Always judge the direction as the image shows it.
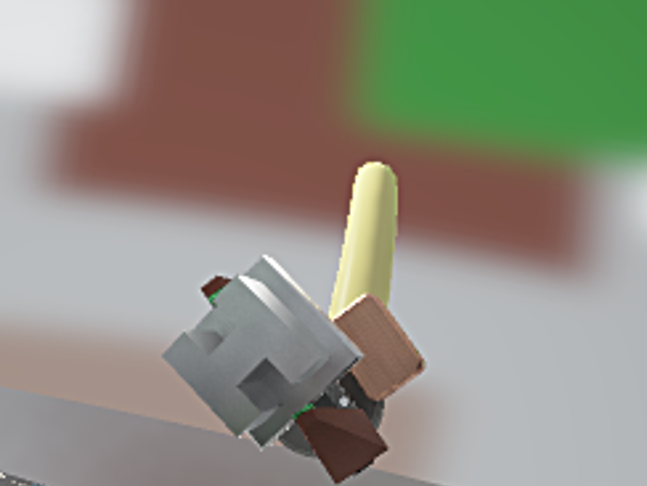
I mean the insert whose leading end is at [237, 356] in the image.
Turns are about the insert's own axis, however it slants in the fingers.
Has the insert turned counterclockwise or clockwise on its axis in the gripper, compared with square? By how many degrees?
Counterclockwise, 6°
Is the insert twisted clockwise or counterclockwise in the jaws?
Counterclockwise
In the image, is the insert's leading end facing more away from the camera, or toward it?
Toward
